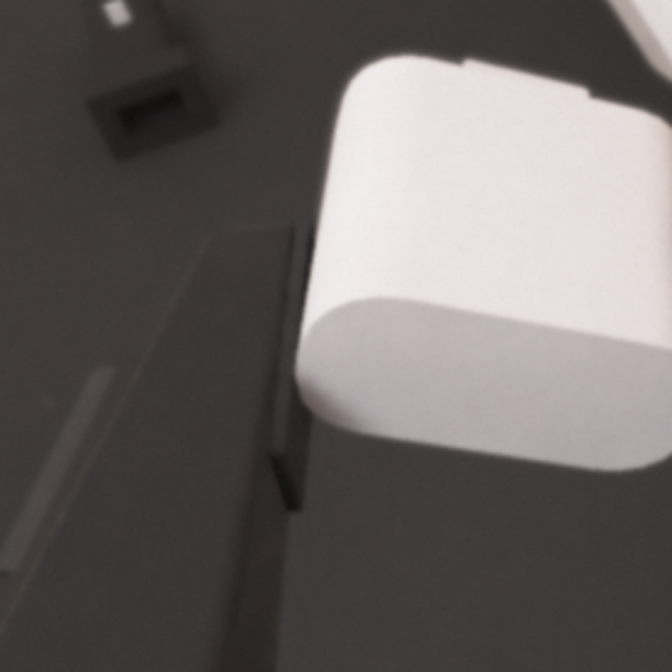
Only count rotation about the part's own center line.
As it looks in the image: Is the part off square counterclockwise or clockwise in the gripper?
clockwise
